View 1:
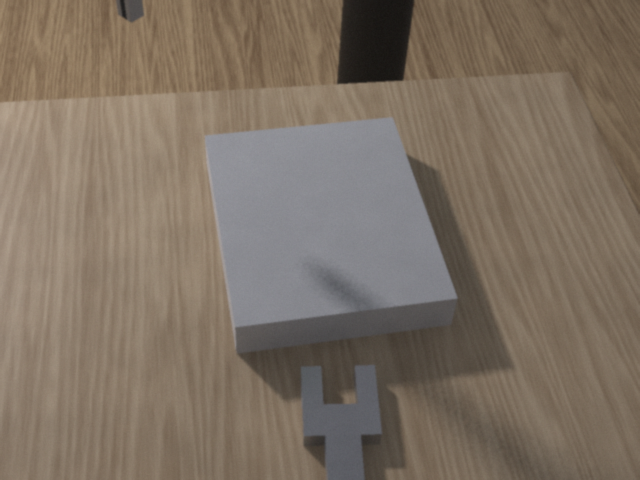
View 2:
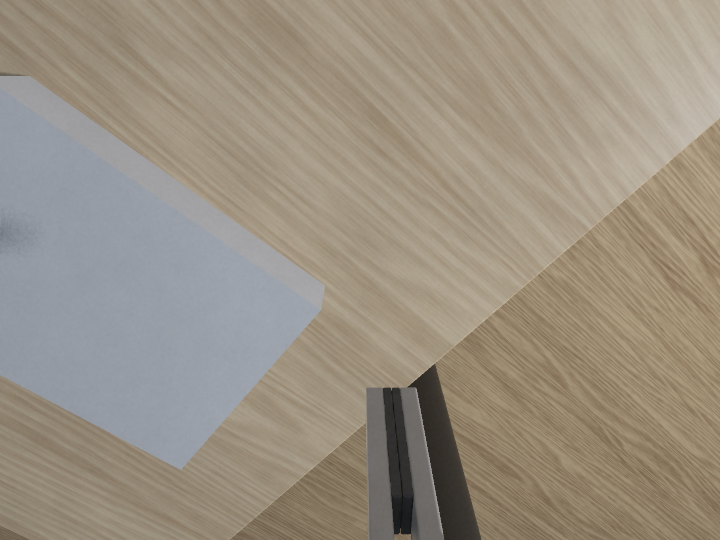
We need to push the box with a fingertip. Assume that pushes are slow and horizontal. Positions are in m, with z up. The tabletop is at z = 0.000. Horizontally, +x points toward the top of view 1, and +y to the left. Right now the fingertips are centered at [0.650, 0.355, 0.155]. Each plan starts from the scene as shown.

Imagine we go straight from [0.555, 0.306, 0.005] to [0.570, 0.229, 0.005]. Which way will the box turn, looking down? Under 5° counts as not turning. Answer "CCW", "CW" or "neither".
neither

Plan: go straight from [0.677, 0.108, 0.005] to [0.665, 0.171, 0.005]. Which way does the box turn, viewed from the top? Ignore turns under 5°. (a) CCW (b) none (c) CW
a

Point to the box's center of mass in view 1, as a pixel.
[321, 225]

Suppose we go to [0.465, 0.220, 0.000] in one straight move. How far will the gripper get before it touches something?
About 0.220 m

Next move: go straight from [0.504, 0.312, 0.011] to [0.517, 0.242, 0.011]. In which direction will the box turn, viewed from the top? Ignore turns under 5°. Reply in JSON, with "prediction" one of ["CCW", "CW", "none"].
{"prediction": "CCW"}

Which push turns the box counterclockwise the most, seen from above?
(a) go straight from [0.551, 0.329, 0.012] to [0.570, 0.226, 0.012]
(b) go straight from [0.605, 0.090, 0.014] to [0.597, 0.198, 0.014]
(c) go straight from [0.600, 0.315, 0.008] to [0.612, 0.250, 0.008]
(b)

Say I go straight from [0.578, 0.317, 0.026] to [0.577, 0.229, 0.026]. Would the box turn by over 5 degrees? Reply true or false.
false

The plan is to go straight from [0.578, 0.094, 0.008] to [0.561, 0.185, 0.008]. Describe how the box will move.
It slides, and turns clockwise by about 10° (seen from above).

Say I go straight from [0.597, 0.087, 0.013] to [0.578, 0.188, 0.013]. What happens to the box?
It slides along with almost no turn.

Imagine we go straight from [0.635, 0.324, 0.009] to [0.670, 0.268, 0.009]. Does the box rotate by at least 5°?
Yes.

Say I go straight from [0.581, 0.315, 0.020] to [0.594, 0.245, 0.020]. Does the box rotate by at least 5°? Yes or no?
Yes

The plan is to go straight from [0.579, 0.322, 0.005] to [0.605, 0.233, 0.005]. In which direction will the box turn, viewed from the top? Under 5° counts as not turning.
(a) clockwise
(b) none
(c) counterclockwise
a
